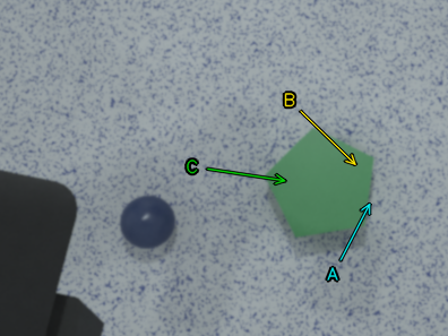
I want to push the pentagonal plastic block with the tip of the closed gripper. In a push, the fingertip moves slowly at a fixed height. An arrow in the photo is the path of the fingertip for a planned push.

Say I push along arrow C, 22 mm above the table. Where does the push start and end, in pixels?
From (207, 168) to (284, 180)

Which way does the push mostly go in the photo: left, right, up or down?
right

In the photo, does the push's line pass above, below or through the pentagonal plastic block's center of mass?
Through it

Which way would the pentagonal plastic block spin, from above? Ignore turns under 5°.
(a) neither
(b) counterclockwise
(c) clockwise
a
